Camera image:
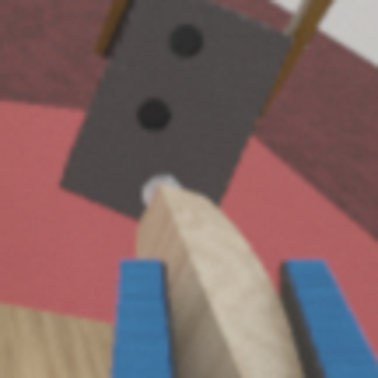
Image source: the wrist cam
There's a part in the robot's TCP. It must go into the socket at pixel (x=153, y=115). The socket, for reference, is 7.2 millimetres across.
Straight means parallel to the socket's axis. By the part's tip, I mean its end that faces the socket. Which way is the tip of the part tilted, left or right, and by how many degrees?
Left, 10 degrees
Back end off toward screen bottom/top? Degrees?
Toward screen bottom, 12°
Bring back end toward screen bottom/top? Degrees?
Toward screen top, 12°
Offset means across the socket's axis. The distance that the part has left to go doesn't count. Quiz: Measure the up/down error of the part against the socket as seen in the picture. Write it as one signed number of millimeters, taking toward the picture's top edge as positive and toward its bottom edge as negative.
-9.4 mm
